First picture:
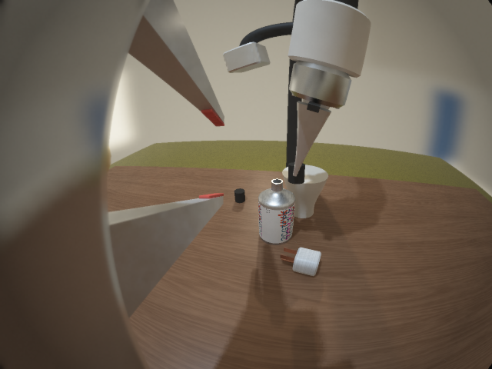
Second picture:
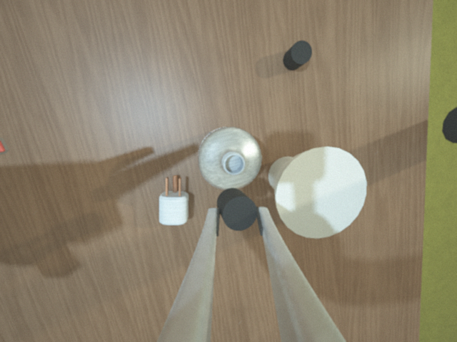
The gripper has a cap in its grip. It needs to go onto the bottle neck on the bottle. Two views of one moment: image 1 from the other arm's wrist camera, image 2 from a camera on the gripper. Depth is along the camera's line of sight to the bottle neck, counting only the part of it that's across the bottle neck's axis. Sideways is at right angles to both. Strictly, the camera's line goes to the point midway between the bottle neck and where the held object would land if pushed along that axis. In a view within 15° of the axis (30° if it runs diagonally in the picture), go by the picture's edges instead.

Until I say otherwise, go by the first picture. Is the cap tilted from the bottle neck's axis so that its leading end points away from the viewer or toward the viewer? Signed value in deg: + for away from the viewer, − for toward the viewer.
-7
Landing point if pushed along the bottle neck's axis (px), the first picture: (295, 184)
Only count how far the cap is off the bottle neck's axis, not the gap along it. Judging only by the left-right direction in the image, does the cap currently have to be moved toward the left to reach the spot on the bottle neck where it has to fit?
Yes
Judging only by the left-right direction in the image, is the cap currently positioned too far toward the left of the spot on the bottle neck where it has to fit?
No
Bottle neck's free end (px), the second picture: (234, 164)
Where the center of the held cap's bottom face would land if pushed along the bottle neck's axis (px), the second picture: (230, 200)
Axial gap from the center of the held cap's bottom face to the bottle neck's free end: 4.5 mm
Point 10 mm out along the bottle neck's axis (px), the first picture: (277, 174)
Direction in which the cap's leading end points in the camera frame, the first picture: [0.05, 0.94, 0.34]
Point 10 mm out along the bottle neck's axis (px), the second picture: (236, 166)
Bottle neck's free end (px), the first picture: (277, 181)
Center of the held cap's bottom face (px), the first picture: (296, 181)
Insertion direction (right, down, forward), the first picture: [0.06, 0.89, 0.44]
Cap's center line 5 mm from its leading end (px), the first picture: (296, 177)
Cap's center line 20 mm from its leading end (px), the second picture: (239, 212)
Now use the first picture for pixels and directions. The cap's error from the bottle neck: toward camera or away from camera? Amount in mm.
Toward camera, 7.6 mm.
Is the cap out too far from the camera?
No
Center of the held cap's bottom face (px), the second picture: (231, 202)
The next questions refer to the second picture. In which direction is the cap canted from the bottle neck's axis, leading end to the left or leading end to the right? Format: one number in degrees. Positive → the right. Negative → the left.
-7
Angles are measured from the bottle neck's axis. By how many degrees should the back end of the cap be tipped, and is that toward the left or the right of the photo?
7°, toward the left.
